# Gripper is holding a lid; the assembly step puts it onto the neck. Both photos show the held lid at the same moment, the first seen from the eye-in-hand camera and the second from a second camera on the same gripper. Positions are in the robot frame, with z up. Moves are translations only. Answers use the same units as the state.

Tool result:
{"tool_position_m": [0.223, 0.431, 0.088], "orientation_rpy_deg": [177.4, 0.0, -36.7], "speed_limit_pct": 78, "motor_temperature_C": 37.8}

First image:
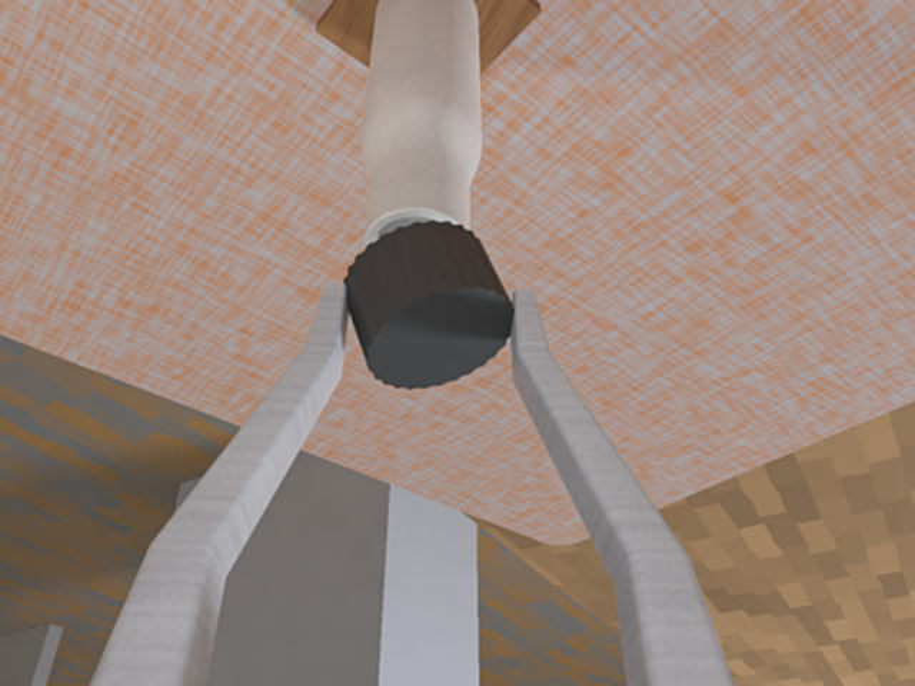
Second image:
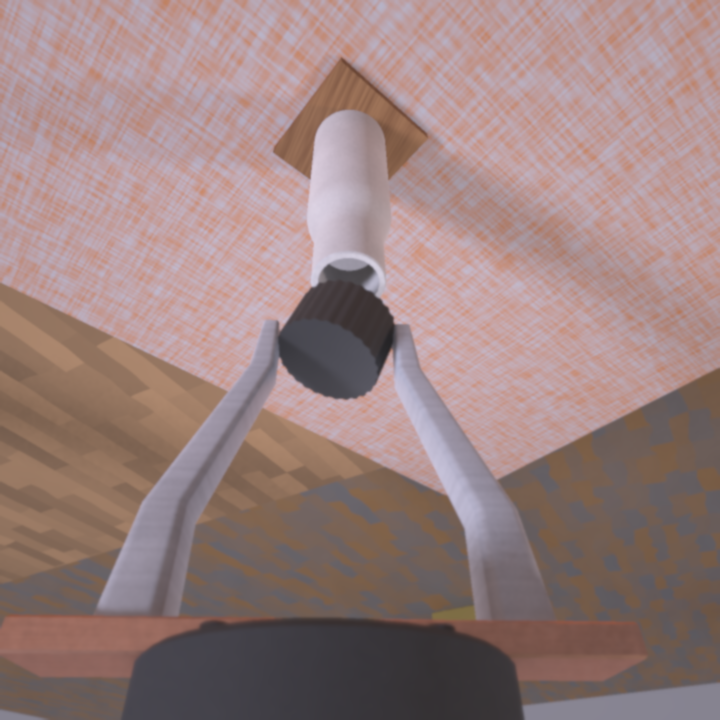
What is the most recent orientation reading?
[177.4, 0.0, -36.7]

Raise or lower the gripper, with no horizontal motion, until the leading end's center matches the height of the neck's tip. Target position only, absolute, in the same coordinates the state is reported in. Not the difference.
[0.223, 0.431, 0.076]

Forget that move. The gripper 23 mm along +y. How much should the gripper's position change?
[0.000, 0.023, 0.000]
